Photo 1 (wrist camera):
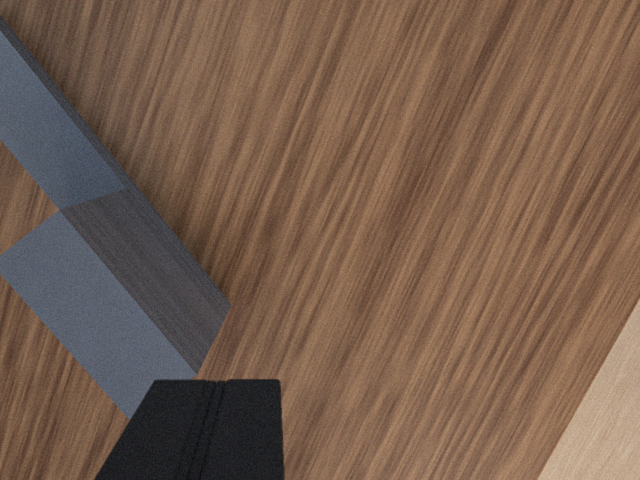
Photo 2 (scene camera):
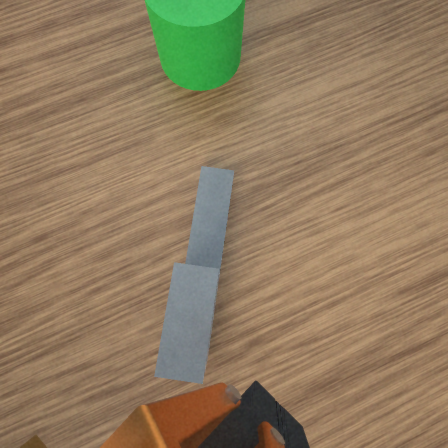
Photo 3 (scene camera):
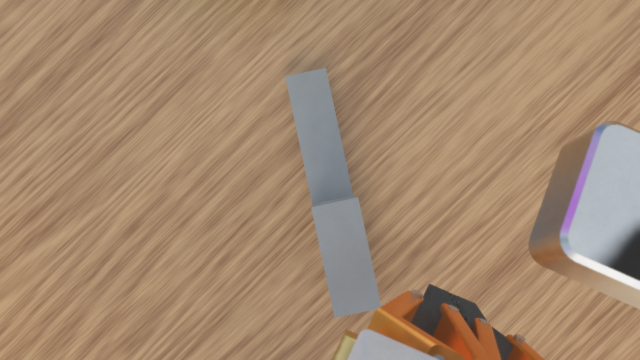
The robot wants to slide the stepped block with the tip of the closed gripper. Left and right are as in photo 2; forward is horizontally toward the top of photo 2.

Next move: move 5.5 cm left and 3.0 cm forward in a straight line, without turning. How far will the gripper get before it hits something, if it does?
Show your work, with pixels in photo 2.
Path of the gripper's tip: (258, 425) to (112, 336)
Height above the table: 11.0 cm to 11.0 cm
Nothing is in the way.
Answer: All the way
